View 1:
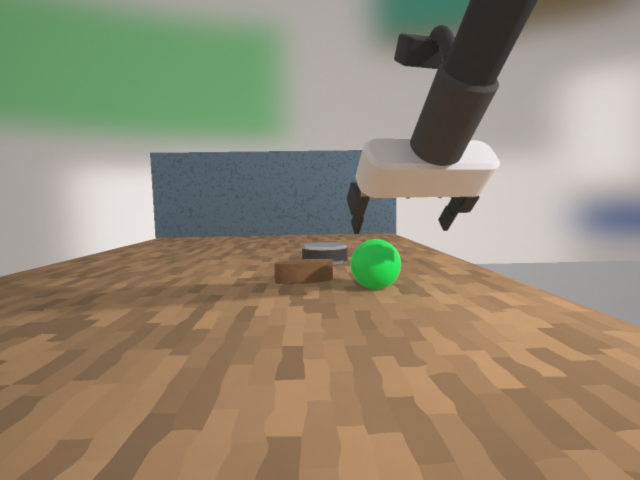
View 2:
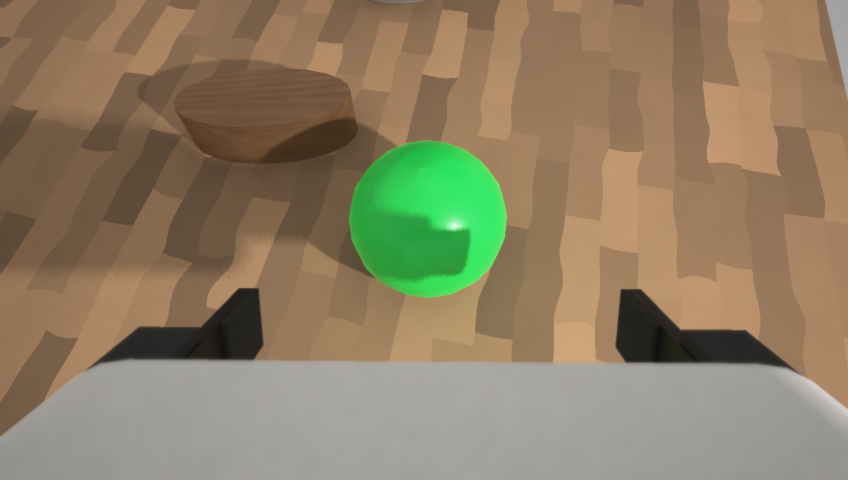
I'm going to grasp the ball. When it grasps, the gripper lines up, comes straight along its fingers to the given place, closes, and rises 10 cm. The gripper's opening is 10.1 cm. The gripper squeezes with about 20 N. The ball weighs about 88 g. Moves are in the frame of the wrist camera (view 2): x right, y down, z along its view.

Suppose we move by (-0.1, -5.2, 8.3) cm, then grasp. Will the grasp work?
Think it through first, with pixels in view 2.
Open fingertips: (314, 169) and (548, 168)
Their height above the table: 4.0 cm
Way in: clear.
The fingers overlap it by 4.1 cm from their tips.
Width at the pads: 6.1 cm
Once gripped, the pads press on it about 15° from head-on.
Weight: about 88 g
Center of mass: (427, 219)
The pads can hold that.
Answer: Yes.

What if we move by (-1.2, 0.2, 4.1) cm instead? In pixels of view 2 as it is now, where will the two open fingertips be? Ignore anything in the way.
(261, 307) and (545, 308)

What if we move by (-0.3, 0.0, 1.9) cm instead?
(269, 308) and (588, 310)

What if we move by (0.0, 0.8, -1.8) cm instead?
(241, 356) and (641, 359)

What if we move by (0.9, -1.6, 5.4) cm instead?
(327, 254) and (593, 254)

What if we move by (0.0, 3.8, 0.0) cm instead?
(261, 450) and (617, 454)

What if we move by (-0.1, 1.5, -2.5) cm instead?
(227, 391) and (649, 394)
